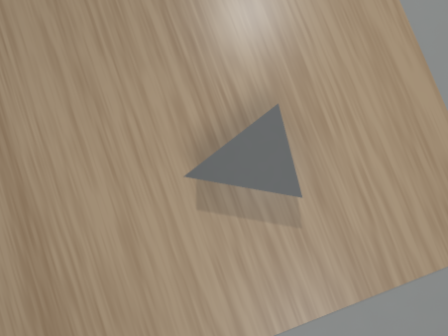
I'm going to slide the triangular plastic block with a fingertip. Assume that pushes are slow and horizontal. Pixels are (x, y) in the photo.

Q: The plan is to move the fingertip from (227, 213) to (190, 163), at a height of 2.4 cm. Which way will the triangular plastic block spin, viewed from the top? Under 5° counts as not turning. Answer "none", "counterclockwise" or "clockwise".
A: clockwise
